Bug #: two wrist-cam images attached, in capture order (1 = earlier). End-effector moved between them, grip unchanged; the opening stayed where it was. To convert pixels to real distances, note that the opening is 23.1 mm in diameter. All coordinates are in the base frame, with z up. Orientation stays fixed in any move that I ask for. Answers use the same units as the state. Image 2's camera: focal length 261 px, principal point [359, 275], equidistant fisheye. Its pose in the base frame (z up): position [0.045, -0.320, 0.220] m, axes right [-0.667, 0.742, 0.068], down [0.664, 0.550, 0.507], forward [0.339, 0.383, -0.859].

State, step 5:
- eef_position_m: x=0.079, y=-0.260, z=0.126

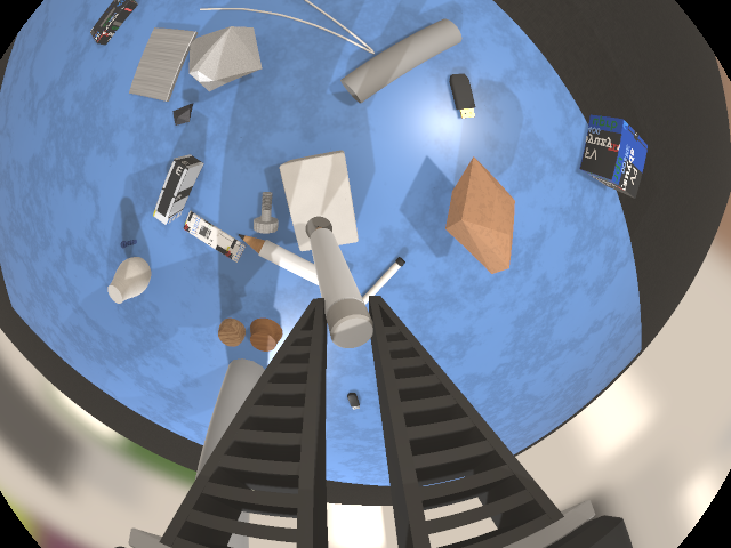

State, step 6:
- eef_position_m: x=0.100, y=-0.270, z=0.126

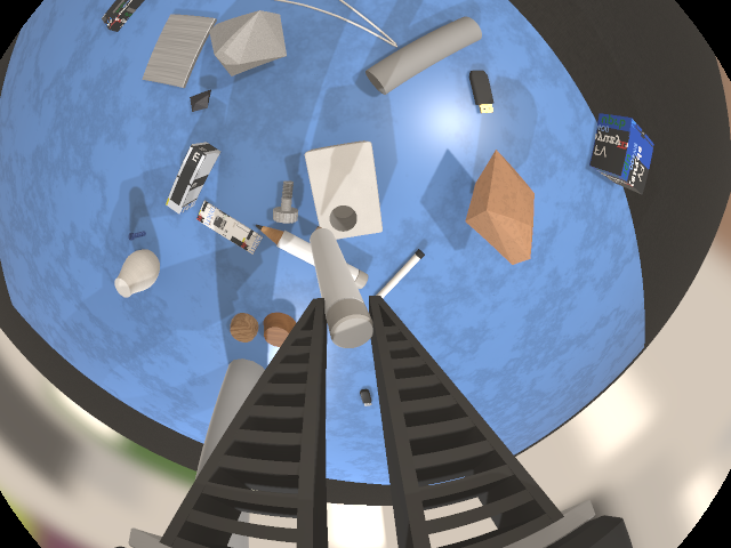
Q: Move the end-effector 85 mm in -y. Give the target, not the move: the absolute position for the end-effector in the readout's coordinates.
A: x=0.100, y=-0.355, z=0.126
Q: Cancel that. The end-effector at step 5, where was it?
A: x=0.079, y=-0.260, z=0.126
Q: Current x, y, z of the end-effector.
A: x=0.100, y=-0.270, z=0.126
